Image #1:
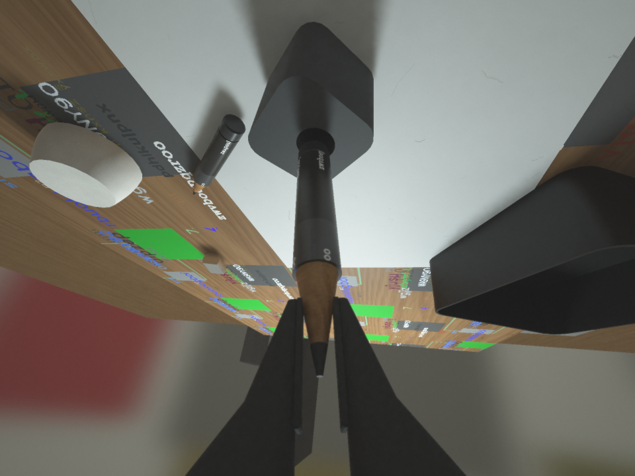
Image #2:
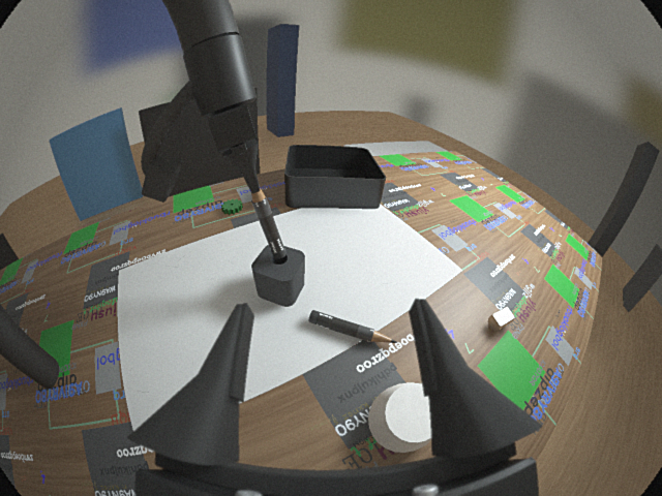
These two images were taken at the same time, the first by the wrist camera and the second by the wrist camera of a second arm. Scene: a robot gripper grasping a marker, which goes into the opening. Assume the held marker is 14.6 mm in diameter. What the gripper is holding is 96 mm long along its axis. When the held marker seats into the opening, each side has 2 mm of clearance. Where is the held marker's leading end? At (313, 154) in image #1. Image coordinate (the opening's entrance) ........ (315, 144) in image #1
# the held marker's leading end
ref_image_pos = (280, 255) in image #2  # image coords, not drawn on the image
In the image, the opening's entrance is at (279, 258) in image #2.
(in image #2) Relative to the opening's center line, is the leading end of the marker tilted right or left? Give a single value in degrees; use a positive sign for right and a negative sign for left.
14

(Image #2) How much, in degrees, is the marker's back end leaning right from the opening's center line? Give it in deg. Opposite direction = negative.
-14
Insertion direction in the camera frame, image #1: [0.11, -0.86, 0.50]
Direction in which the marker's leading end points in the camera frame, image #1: [-0.02, -0.73, 0.68]
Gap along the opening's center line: 0.51 cm
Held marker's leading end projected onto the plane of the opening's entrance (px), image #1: (315, 146)
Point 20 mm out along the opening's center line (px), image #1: (310, 175)

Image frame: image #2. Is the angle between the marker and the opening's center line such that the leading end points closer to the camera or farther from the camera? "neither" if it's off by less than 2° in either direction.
Closer

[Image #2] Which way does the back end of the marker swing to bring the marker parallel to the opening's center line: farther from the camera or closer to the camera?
Closer
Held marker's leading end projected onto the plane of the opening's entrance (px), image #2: (280, 258)
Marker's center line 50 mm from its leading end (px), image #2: (265, 216)
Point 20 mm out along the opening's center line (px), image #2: (278, 244)

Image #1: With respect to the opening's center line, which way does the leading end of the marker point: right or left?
Left

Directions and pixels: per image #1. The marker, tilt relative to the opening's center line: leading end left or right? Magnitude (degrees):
Left, 6°
